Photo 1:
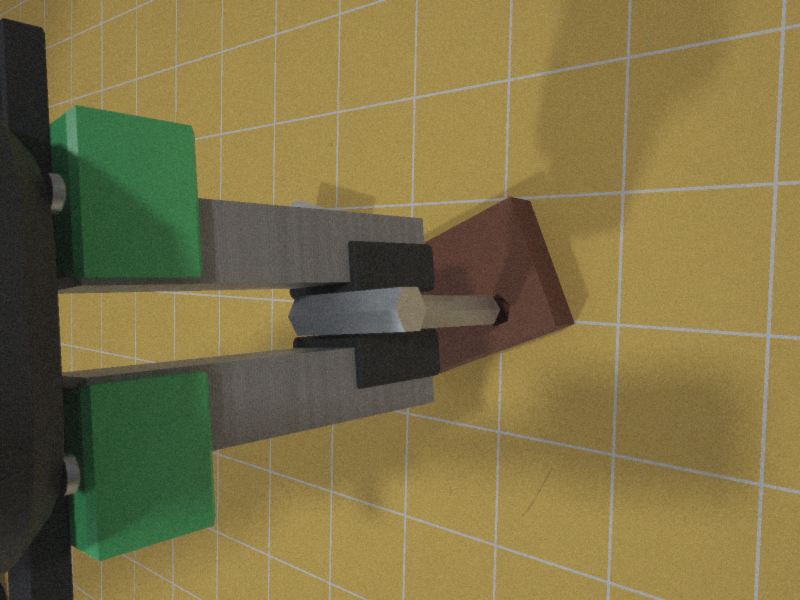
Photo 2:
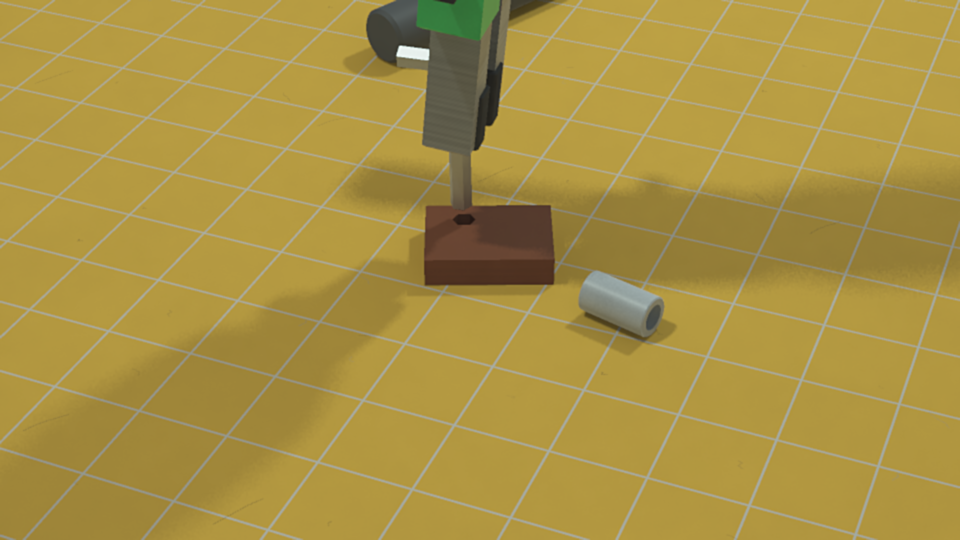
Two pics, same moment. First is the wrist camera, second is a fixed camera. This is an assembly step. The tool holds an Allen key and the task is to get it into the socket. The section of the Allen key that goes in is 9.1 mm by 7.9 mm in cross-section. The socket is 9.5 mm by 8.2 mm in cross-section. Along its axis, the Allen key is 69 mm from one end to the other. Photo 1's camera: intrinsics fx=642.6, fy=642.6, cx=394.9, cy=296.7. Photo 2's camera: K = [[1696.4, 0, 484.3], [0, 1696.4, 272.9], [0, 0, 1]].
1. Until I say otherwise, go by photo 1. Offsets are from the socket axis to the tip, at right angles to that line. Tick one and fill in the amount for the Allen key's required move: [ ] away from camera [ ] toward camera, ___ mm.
Away from camera, 0.9 mm

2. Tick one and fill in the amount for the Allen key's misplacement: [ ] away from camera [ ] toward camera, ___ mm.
Toward camera, 0.9 mm

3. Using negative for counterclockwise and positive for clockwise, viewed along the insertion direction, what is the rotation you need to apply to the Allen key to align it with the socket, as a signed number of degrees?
-17°
